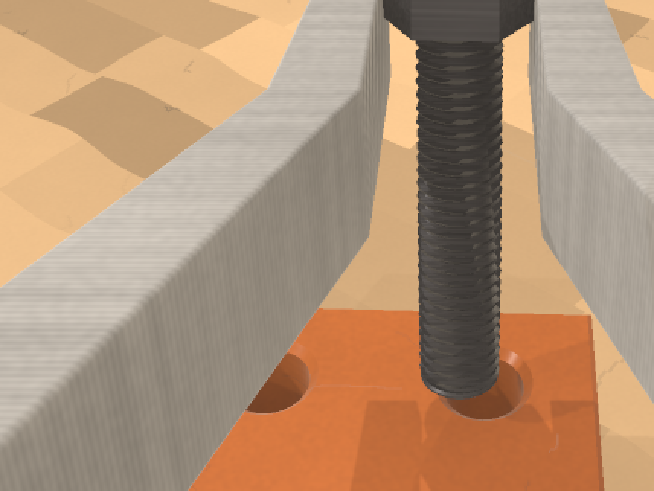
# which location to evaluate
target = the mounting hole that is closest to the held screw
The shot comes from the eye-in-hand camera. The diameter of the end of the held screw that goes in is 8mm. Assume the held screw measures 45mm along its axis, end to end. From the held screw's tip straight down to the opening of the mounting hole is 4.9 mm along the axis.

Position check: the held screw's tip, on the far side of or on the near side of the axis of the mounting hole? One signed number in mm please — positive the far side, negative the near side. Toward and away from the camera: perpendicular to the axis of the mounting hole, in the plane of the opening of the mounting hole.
-4

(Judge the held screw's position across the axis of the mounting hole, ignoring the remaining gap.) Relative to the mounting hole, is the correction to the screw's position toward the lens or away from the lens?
Away from the lens

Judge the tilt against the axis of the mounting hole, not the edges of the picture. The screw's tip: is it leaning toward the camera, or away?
toward

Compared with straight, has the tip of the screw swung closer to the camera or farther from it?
closer

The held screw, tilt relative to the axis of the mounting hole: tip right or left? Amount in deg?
0°
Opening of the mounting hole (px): (483, 381)
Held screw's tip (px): (459, 375)
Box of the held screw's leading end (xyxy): [421, 351, 497, 400]
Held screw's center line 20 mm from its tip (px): (459, 198)
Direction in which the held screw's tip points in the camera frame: [0.00, 0.93, 0.37]
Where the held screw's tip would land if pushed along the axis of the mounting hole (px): (459, 409)
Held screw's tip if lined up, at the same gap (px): (483, 347)
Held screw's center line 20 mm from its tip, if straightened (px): (458, 220)
